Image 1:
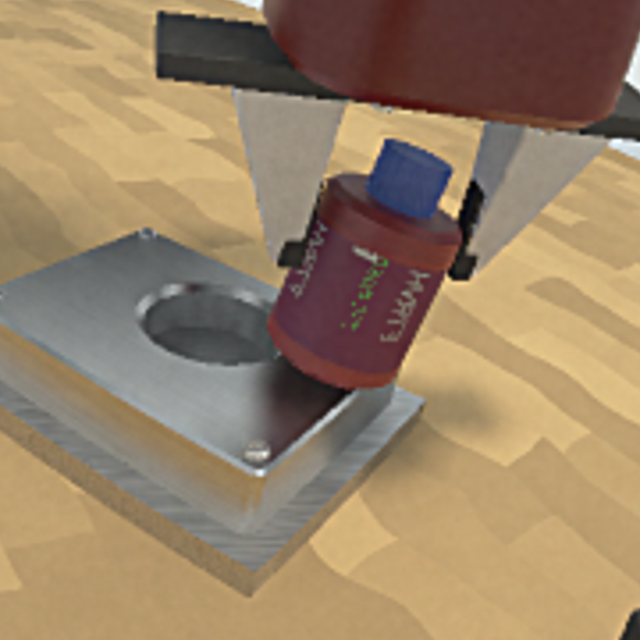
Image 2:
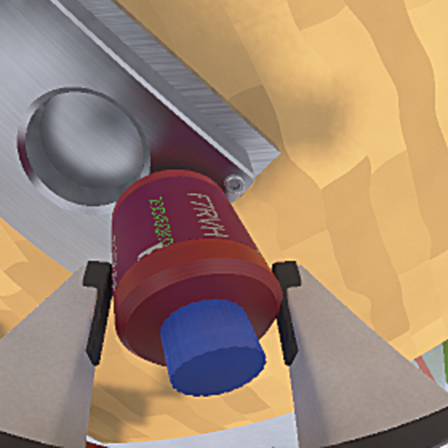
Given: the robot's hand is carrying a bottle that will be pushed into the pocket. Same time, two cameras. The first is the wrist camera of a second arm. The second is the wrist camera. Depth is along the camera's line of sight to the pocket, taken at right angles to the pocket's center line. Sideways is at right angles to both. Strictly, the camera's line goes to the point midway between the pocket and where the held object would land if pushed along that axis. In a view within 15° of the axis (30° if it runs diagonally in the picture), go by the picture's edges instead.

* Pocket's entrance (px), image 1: (214, 321)
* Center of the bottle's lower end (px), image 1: (328, 353)
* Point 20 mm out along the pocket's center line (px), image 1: (225, 252)
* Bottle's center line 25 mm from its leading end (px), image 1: (369, 266)
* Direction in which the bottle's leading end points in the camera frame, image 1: [-0.34, 0.89, 0.30]
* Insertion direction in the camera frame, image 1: [-0.14, 0.92, 0.36]
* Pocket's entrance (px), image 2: (80, 155)
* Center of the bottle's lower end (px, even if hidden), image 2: (171, 218)
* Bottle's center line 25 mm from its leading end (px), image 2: (187, 274)
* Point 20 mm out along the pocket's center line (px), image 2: (56, 189)
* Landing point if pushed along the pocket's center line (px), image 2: (171, 212)
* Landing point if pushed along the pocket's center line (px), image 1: (326, 364)
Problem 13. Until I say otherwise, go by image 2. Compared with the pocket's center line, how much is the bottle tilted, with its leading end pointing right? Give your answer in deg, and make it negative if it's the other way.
-11
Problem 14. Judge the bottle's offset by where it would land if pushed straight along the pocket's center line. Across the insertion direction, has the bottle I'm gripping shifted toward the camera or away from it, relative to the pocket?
It has shifted away from the camera.
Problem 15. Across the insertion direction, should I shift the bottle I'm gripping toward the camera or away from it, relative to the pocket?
I should shift it toward the camera.
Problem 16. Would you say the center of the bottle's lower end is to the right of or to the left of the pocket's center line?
Right
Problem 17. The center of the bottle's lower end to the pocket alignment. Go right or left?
Left
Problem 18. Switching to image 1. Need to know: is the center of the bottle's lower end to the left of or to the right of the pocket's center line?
Right
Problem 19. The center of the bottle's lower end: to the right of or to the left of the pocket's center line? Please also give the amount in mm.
Right, 30.0 mm
